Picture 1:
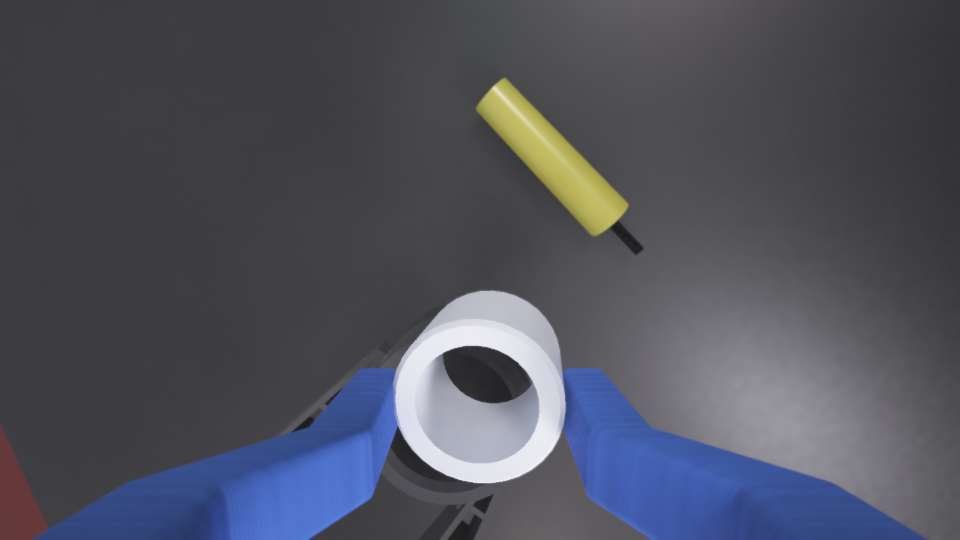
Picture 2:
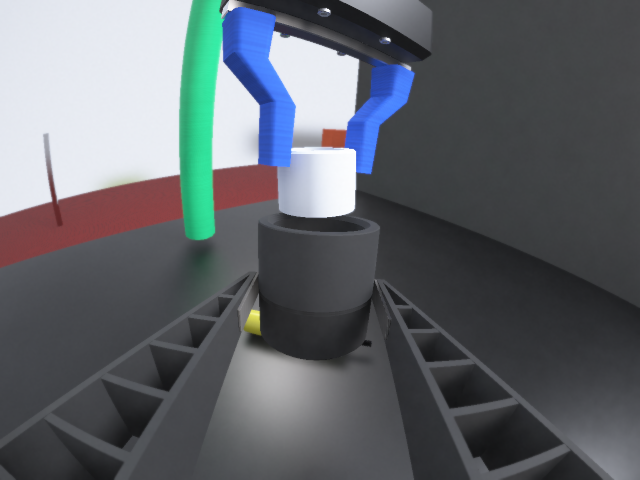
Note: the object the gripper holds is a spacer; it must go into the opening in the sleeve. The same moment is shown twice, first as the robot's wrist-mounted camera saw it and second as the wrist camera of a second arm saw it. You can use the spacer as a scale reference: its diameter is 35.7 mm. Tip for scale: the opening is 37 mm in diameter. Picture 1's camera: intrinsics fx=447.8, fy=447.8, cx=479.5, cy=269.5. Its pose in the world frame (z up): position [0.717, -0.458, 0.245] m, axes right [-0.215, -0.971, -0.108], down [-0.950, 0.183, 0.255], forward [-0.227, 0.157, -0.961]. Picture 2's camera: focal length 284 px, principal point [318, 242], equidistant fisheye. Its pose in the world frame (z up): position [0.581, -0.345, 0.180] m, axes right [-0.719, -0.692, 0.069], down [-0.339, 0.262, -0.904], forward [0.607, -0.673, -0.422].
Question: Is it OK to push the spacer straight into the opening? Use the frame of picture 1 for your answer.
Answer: No. Tilt the spacer's back end 6° right and 5° closer to the camera, pivoting on its leading end. Shift the spacer 9.3 mm left and 19.8 mm farther from the camera. Then slide it straight in.
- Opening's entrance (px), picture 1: [448, 421]
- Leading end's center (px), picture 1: [490, 357]
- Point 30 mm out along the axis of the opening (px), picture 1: [436, 484]
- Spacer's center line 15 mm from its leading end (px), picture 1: [483, 381]
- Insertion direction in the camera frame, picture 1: [0.02, -0.09, 1.00]
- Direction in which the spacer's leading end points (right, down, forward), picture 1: [0.13, -0.17, 0.98]
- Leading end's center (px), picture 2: [316, 206]
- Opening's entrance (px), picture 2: [319, 220]
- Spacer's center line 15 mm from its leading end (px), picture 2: [316, 175]
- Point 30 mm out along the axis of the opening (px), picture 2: [323, 145]
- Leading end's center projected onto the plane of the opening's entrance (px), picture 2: [316, 212]
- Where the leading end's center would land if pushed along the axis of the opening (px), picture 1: [490, 354]
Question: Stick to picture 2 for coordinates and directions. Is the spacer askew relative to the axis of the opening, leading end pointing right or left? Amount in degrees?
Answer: 3° right
